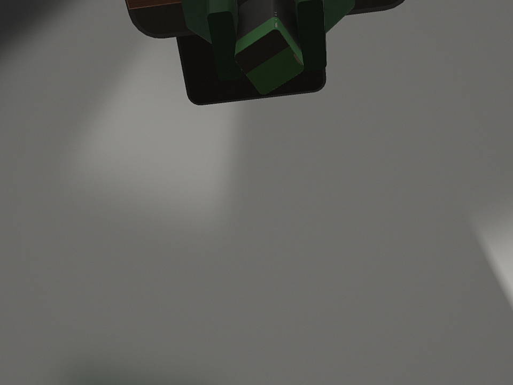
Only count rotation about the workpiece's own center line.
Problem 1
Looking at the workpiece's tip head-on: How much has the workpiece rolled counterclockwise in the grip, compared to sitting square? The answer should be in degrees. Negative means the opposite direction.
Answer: 27
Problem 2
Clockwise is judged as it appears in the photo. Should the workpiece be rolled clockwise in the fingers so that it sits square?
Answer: yes
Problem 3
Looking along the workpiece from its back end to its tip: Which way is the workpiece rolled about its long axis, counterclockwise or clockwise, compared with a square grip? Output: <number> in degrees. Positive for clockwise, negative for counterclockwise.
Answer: 27
